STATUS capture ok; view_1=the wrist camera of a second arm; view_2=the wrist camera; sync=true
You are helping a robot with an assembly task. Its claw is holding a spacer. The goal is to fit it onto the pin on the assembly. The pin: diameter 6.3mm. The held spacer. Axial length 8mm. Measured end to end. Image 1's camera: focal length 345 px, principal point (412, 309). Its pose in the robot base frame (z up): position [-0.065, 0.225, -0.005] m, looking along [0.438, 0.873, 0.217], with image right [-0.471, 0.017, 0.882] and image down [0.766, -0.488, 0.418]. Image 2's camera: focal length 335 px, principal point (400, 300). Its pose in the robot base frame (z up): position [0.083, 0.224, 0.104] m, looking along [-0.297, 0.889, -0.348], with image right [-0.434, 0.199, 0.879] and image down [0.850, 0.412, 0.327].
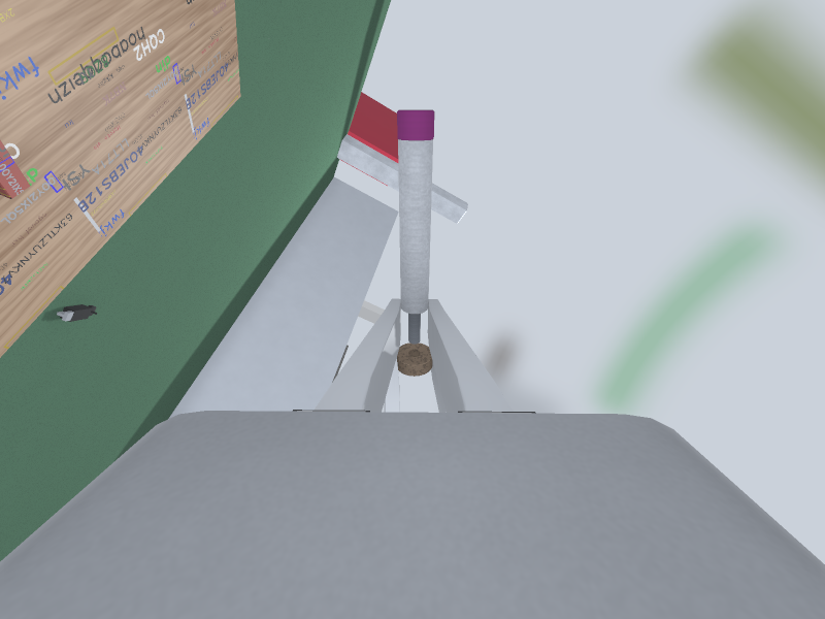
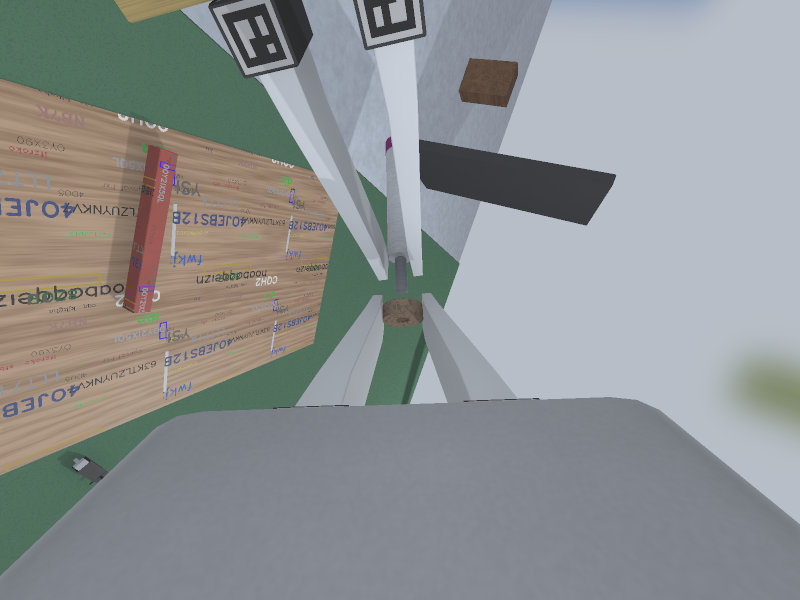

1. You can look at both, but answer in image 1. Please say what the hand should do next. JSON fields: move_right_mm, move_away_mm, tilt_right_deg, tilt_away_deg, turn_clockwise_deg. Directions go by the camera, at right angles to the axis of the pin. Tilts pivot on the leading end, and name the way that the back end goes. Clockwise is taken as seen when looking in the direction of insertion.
{"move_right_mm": 0.0, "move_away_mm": 0.0, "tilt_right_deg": 0, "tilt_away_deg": 0, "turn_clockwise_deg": 0}
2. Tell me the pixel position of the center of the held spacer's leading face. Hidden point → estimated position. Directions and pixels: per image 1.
(414, 353)
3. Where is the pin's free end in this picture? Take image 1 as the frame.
(414, 341)
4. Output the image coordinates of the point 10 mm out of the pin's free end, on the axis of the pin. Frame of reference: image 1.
(414, 356)
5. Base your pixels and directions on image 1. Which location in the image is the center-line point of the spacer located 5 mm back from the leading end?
(414, 360)
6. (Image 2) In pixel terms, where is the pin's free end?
(401, 292)
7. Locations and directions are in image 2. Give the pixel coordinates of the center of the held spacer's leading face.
(402, 306)
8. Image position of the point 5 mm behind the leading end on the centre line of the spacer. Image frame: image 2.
(402, 315)
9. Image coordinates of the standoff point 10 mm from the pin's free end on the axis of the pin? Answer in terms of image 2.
(402, 310)
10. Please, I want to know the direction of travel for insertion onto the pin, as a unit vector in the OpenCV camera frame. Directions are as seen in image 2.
[-0.03, -0.91, 0.41]
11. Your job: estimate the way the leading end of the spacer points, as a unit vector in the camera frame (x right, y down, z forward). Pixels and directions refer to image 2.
[-0.03, -0.91, 0.41]
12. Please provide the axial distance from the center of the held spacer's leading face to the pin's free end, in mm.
7.5 mm
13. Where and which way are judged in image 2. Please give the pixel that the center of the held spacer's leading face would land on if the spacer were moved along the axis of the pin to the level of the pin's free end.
(401, 292)
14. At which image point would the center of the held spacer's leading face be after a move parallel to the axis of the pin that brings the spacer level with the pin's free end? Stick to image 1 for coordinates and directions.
(414, 341)
